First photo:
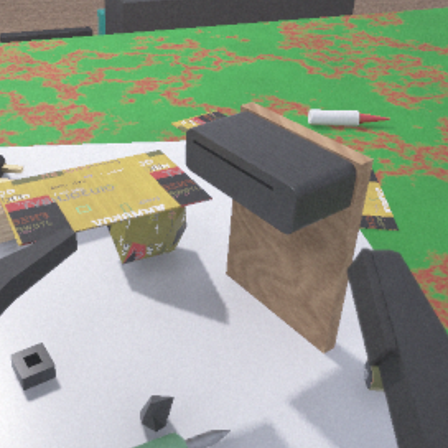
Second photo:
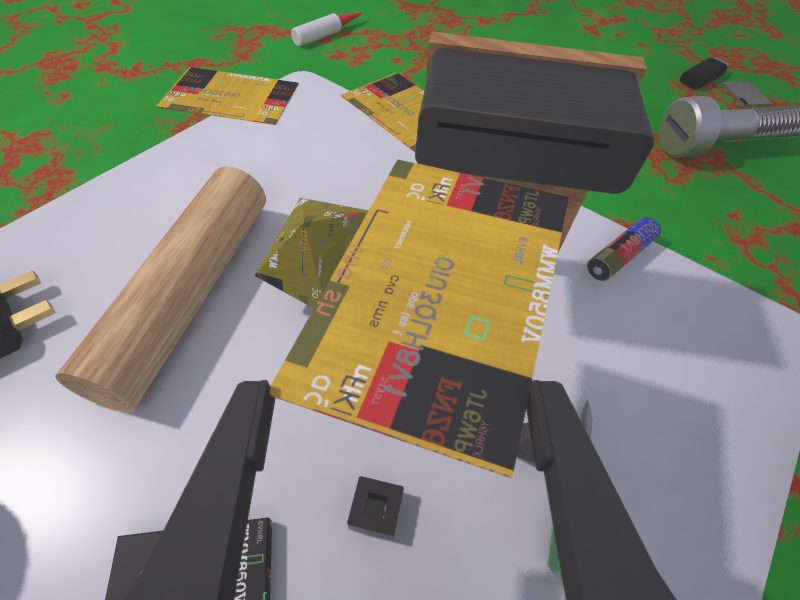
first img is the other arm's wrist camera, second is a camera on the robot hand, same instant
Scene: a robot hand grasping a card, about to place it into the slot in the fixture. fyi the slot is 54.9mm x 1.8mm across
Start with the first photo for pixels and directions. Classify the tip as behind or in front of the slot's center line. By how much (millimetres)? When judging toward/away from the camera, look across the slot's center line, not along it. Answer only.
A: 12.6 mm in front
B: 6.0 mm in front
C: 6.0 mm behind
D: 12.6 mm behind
D

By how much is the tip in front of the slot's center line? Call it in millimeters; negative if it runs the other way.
-12.6

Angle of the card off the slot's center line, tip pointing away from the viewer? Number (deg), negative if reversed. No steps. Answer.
-9

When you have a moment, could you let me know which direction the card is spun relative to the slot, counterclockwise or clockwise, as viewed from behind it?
Counterclockwise

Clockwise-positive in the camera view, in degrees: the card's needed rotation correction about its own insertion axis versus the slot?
3°

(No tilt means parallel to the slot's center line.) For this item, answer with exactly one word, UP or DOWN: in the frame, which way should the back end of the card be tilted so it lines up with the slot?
DOWN

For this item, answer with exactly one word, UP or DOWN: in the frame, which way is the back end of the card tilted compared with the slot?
UP
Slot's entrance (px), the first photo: (230, 163)
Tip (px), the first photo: (184, 172)
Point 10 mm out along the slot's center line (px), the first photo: (213, 169)
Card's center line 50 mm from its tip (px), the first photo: (84, 194)
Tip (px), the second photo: (480, 178)
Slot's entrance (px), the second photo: (522, 135)
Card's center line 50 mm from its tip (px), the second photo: (433, 301)
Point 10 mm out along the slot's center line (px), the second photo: (522, 154)
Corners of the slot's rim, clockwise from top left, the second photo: (439, 121), (608, 144), (606, 149), (439, 126)
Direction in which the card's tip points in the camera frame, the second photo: [0.33, -0.76, 0.56]
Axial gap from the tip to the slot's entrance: 17.5 mm
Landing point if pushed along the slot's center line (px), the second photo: (482, 144)
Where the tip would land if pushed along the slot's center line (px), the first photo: (213, 162)

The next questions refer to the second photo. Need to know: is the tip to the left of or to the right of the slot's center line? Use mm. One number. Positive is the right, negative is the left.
-12.7

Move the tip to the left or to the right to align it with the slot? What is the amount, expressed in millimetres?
Right, 12.7 mm
